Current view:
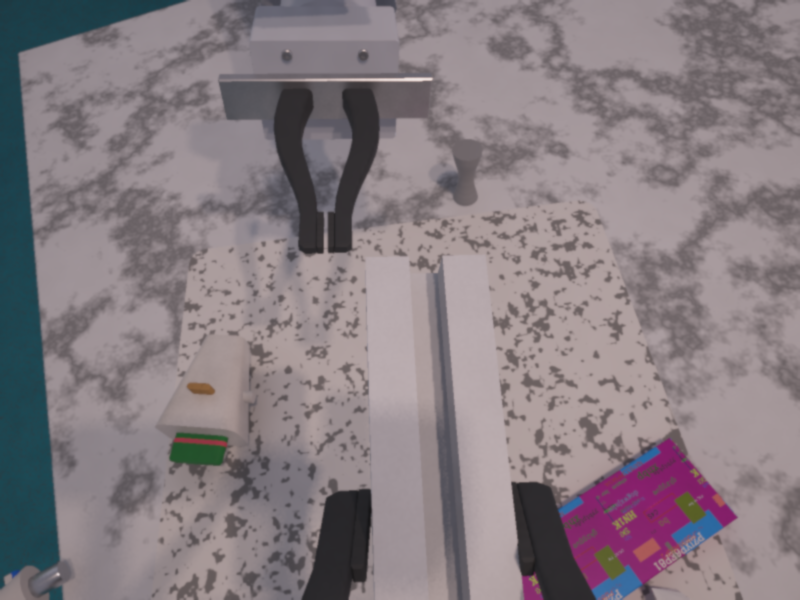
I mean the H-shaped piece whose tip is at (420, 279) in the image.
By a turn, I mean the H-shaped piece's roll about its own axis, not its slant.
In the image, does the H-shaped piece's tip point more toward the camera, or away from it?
away
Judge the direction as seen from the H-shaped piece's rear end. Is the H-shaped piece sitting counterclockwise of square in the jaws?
no
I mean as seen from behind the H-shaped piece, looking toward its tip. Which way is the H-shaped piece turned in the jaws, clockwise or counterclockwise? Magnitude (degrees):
clockwise, 7°
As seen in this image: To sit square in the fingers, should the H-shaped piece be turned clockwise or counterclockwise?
counterclockwise
